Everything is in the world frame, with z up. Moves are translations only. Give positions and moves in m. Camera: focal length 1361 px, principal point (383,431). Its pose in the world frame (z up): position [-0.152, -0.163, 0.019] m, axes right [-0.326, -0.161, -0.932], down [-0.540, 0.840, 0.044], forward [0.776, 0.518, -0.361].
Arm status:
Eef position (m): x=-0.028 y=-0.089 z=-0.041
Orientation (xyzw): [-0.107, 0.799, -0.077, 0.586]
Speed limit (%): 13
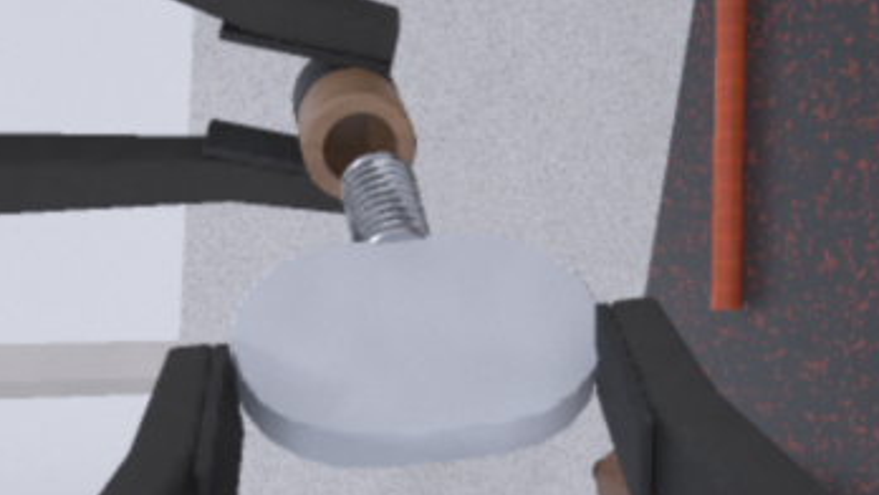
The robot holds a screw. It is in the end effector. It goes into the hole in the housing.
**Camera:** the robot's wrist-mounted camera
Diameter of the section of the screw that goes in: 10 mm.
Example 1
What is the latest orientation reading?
[-0.107, 0.799, -0.077, 0.586]
